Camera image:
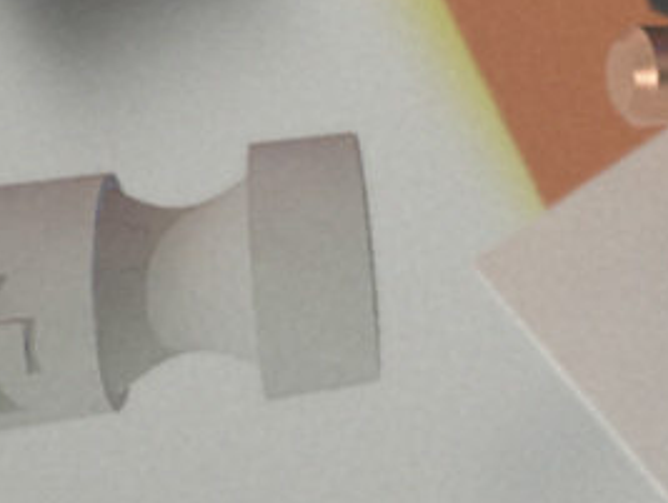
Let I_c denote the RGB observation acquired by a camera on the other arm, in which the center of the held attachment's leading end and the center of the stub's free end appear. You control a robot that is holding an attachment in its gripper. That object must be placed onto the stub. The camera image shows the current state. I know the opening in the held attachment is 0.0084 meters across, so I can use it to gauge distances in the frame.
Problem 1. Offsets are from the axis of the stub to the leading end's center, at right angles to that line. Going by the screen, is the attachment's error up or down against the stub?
The error is down on the screen.
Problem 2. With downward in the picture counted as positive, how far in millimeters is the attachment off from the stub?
+12.2 mm
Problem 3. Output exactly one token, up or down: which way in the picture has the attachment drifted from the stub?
down
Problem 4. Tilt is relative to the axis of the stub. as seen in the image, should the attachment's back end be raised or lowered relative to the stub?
it should be raised.
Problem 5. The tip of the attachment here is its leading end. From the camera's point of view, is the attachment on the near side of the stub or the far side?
The far side.
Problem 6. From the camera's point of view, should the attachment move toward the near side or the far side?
Toward the near side.
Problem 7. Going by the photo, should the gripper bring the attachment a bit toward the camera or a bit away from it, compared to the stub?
A bit toward the camera, 11.2 mm.
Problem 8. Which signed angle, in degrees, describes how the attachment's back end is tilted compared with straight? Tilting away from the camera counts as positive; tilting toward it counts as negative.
+7°
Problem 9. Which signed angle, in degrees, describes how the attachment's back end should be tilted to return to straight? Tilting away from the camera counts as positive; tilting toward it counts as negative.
-7°
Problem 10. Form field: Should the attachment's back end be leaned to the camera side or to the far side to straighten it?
The back end should be leaned 7° to the camera side.
